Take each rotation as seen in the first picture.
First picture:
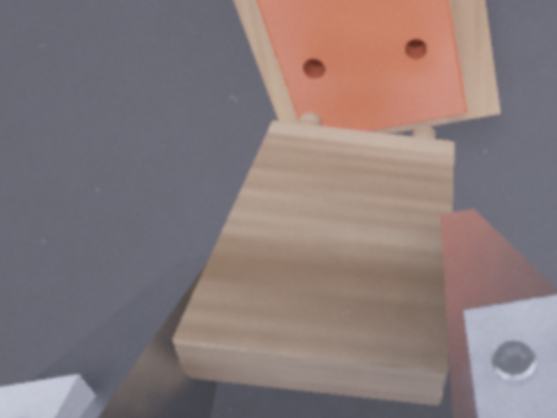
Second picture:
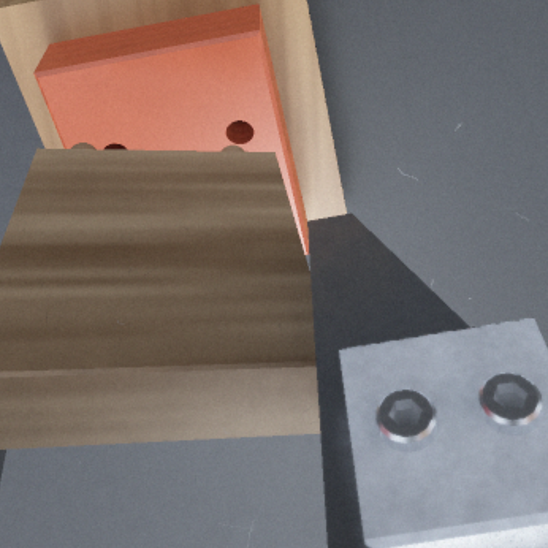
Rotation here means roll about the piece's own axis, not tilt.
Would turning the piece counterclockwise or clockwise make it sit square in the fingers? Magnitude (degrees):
16 degrees counterclockwise
